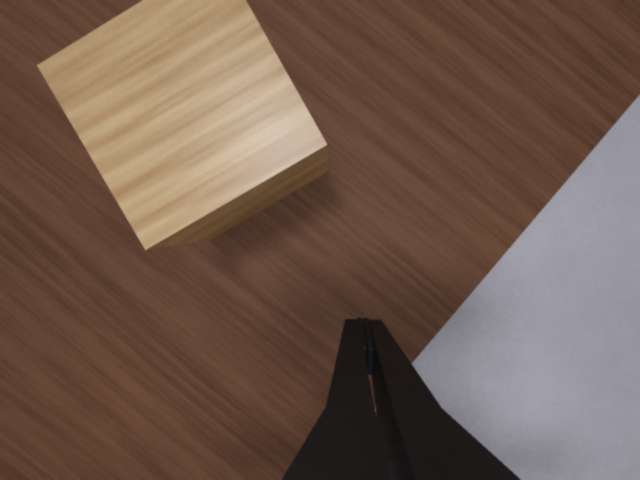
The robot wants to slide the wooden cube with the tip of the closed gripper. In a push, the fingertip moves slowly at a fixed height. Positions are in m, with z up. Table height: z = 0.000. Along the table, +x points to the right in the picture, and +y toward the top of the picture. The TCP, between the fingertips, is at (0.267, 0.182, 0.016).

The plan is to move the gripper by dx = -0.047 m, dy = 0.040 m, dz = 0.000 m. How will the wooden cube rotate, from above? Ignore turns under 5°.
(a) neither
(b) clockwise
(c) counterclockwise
b

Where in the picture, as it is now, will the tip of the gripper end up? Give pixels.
(197, 190)

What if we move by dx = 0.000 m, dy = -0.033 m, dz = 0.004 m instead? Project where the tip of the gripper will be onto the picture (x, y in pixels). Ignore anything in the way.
(362, 448)

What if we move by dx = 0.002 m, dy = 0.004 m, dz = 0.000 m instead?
(370, 316)
